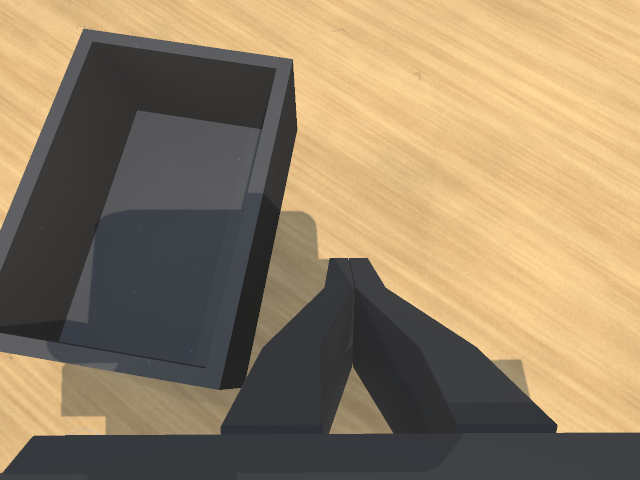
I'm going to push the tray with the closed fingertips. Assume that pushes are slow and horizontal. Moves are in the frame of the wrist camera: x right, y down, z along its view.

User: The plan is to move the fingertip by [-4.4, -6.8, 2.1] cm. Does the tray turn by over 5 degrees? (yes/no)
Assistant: yes

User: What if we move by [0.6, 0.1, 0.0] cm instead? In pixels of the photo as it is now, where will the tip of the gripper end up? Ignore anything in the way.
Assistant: [367, 296]
